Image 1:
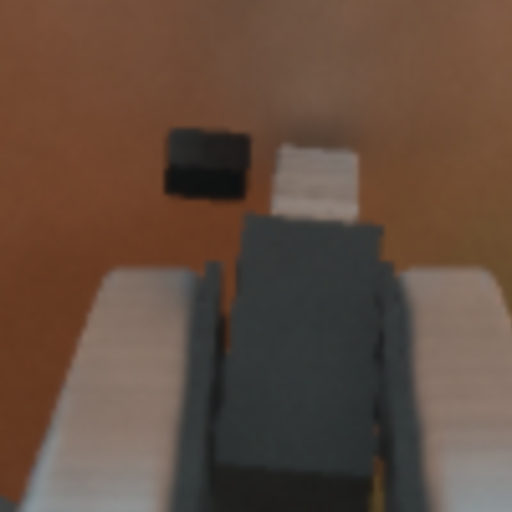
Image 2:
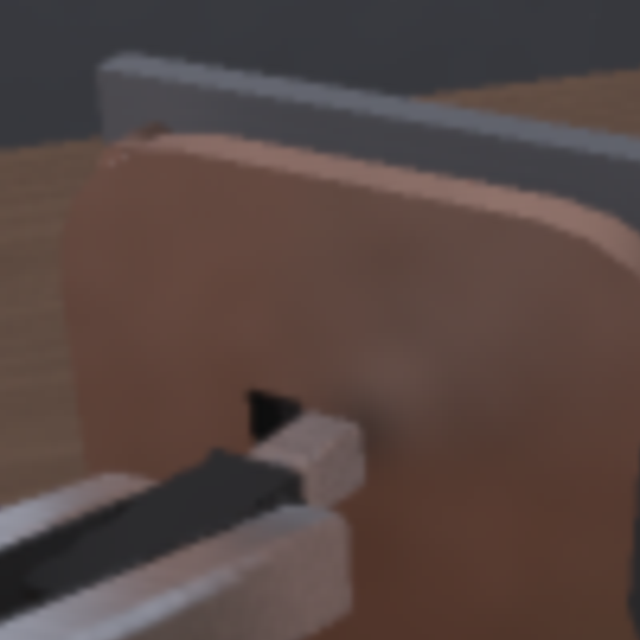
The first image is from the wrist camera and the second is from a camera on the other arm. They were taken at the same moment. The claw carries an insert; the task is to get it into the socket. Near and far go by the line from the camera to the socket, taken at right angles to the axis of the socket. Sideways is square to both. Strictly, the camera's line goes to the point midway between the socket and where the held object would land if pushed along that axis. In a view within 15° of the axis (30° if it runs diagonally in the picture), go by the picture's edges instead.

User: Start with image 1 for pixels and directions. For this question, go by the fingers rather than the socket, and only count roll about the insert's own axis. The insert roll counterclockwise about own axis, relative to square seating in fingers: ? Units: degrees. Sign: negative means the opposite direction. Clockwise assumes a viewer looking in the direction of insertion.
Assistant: -4

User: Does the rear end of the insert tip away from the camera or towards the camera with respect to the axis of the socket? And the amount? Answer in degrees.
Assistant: 0°

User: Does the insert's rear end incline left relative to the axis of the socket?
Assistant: yes

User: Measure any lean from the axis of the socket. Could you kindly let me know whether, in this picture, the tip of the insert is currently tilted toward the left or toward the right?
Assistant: The tip is tilted toward the right.
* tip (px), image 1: (315, 181)
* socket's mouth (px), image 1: (207, 165)
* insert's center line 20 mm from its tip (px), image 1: (303, 344)
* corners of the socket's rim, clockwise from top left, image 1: (168, 126), (253, 133), (245, 204), (163, 196)
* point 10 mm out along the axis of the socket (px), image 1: (200, 239)
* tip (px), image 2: (337, 446)
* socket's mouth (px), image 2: (277, 424)
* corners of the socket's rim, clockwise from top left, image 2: (246, 386), (302, 401), (308, 462), (252, 447)
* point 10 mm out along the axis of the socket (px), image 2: (213, 471)
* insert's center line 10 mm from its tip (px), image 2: (269, 494)
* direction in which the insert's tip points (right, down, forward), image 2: [0.64, -0.39, 0.66]
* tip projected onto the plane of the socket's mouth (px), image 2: (350, 436)
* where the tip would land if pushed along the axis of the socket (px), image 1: (315, 167)

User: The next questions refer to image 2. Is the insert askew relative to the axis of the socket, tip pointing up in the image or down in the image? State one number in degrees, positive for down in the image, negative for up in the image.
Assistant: +2
